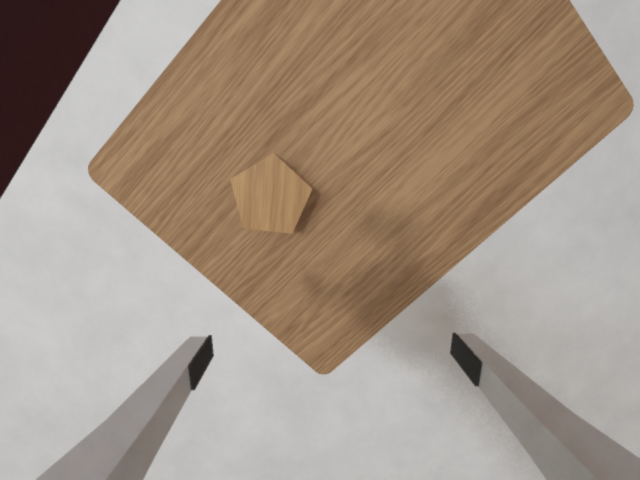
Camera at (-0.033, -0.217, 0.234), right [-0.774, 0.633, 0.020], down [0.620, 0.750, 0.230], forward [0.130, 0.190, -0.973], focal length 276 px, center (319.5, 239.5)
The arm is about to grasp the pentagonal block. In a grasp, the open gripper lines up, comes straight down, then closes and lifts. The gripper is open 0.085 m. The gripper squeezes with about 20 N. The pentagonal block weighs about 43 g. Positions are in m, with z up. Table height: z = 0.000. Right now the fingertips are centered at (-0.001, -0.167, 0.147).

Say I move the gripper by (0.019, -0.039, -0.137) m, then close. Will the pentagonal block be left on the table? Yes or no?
No

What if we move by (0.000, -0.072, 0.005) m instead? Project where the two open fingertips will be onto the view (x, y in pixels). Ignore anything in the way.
(29, 186) and (326, 186)

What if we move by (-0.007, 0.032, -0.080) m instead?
(299, 298) and (428, 297)

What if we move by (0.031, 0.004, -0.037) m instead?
(200, 340) and (369, 338)

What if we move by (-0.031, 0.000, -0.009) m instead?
(281, 283) and (507, 282)

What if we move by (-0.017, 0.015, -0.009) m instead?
(279, 332) and (495, 330)

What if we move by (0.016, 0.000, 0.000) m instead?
(180, 370) and (413, 368)

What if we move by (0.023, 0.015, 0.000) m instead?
(196, 407) and (420, 404)

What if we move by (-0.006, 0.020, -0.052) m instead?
(280, 307) and (433, 306)
